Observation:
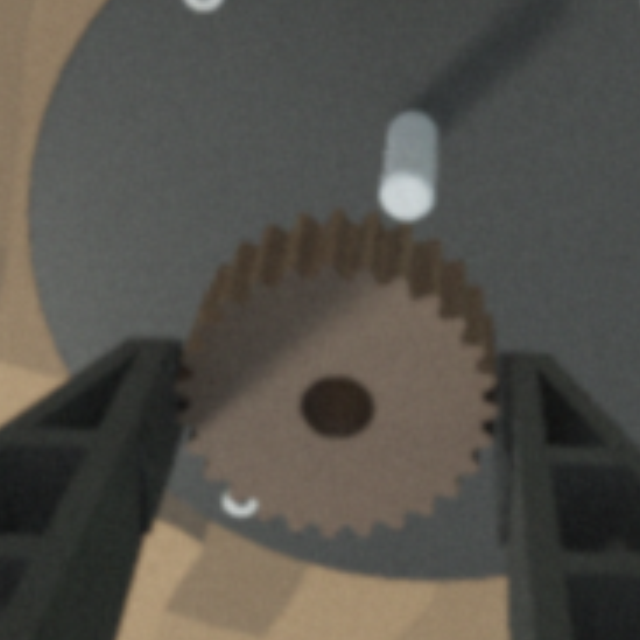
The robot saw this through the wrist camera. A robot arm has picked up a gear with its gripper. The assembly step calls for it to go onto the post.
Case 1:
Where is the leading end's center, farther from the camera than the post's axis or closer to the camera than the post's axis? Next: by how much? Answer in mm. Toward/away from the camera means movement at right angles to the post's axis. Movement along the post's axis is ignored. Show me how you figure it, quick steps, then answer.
Leading end at (347, 343), post at (407, 196)
Gap along the axis ≈ 42.8 mm
Pushed straight on, it lands at (371, 179)
Its miss has a component of 13.2 px closer to the camera
Scale that way ≈ 7.19 px/mm
Offset = 13.2 / 7.19 = 1.8 mm
So: 1.8 mm closer
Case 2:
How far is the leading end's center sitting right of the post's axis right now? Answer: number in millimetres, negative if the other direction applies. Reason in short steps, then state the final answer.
Leading end at (347, 343), post at (407, 196)
Gap along the axis ≈ 42.8 mm
Pushed straight on, it lands at (371, 179)
Its miss has a component of 37.6 px left
Scale that way ≈ 7.88 px/mm
Offset = 37.6 / 7.88 = 4.8 mm
So: -4.8
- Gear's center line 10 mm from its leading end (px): (339, 396)
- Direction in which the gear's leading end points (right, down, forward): [-0.05, -0.45, 0.89]
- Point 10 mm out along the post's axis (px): (404, 229)
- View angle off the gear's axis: 30 deg
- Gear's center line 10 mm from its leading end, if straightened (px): (339, 395)
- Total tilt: 0 deg
